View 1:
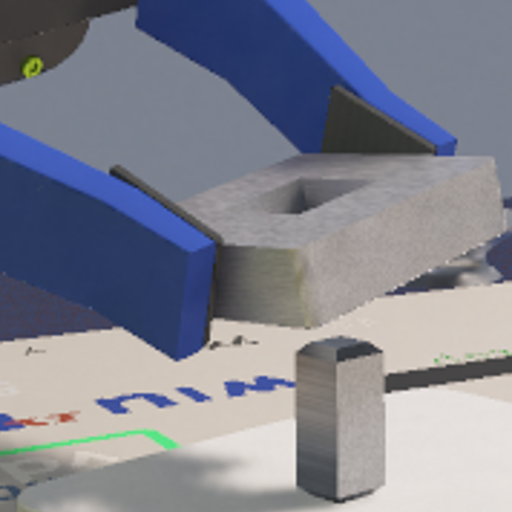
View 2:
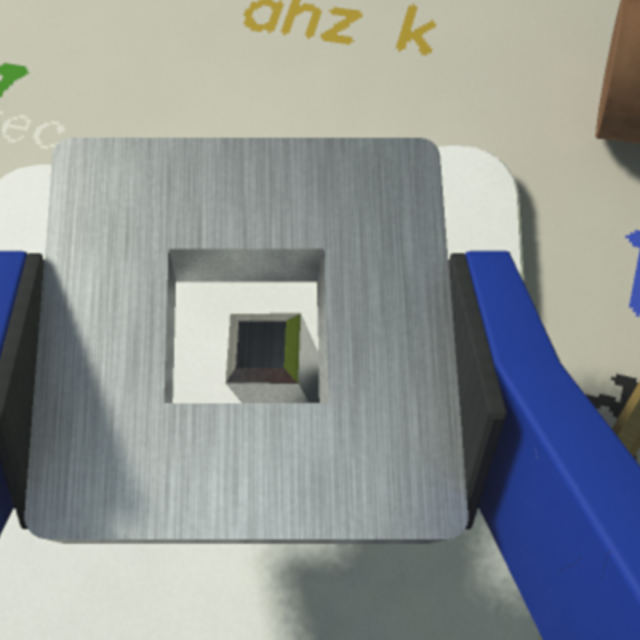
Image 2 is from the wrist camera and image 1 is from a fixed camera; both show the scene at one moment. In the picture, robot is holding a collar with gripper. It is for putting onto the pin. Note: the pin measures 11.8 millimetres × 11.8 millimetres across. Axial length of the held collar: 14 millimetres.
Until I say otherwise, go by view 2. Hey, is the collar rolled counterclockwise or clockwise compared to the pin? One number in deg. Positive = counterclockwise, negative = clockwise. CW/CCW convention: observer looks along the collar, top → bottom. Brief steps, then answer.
Across its bottom, its midline runs from [60, 350] to [432, 350]
Matched to the pin, that would run from [61, 340] to [432, 360]
So it's rolled about 3° counterclockwise
Answer: 3
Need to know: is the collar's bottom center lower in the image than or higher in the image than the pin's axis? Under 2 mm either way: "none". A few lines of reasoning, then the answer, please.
Bottom at [246, 350], pin at [261, 344]
Gap along the axis ≈ 13.3 mm
Pushed straight on, it lands at [263, 376]
Its miss has a component of 32.2 px down in the image
Scale that way ≈ 6.09 px/mm
Offset = 32.2 / 6.09 = 5.3 mm
Answer: lower
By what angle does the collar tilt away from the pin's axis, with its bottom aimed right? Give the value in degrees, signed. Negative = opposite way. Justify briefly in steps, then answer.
Bottom at [246, 350]
10 mm back along its center line: [246, 332]
If it were straight, that would be at [231, 328]
The difference has a component of 14.8 px right
At about 7.34 px/mm, that's 14.8 / 7.34 = 2.0 mm
Its top leans asin(2.0 / 10) = 12° that way, so its bottom points left
Answer: -12
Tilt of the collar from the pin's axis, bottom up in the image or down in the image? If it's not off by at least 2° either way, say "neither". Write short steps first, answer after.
Bottom at [246, 350]
10 mm back along its center line: [246, 332]
If it were straight, that would be at [231, 328]
The difference has a component of 4.7 px down in the image
At about 7.1 px/mm, that's 4.7 / 7.1 = 0.7 mm
Its top leans asin(0.7 / 10) = 4° that way, so its bottom points up in the image
Answer: up
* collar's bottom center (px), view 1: [316, 268]
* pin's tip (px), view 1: [339, 342]
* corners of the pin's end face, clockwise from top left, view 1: [309, 342], [340, 335], [368, 341], [337, 348]
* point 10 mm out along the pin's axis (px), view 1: [338, 289]
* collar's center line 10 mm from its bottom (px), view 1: [304, 217]
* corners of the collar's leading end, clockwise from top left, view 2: [72, 180], [420, 180], [445, 544], [47, 544]
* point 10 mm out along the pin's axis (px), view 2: [248, 323]
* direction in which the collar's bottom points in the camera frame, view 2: [0.00, 0.33, 0.94]
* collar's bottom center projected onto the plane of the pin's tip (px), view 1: [317, 338]
